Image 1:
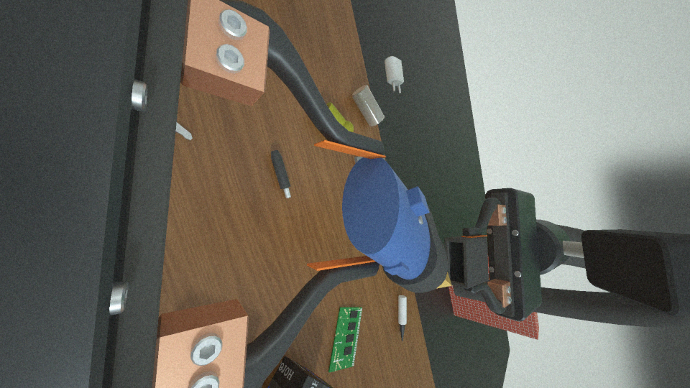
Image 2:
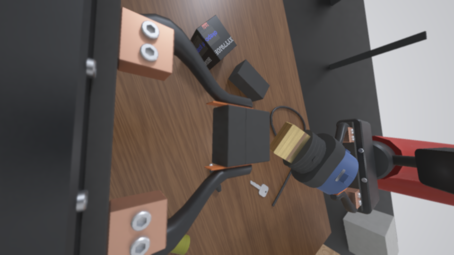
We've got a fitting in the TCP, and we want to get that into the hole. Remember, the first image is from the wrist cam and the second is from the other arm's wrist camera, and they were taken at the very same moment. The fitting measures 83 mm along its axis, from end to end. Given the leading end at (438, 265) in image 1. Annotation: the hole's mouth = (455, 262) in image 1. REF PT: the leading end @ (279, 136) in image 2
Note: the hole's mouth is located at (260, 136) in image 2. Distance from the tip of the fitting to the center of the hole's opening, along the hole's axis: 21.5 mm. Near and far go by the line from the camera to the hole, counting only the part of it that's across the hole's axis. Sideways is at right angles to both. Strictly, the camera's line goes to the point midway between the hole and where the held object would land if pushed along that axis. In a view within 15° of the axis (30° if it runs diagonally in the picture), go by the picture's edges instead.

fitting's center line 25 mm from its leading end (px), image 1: (423, 251)
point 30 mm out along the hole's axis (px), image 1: (430, 267)
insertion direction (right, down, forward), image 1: [0.79, 0.07, 0.61]
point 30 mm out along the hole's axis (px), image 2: (285, 136)
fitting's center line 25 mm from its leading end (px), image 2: (300, 150)
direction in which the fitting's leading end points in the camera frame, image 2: [-0.81, -0.46, -0.36]
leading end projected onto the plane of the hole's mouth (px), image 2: (260, 136)
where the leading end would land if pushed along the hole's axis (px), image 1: (455, 261)

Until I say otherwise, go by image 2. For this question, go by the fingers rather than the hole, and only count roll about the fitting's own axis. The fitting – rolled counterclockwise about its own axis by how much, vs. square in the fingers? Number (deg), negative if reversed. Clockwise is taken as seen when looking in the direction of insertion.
25.6

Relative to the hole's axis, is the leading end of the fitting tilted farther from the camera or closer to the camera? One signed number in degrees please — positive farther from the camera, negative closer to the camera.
12.2

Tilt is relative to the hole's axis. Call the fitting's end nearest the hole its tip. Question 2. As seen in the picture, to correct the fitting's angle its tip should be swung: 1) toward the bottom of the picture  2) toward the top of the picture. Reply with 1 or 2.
1

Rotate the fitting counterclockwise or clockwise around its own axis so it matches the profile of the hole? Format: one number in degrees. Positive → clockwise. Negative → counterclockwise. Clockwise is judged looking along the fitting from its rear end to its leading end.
24.5

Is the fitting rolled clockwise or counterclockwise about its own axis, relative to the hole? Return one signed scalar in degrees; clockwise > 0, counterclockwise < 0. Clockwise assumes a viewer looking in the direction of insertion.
-24.5

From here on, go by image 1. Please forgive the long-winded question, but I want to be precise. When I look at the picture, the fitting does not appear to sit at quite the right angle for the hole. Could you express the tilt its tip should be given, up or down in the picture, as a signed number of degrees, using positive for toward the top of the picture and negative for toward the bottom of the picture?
+19.3°
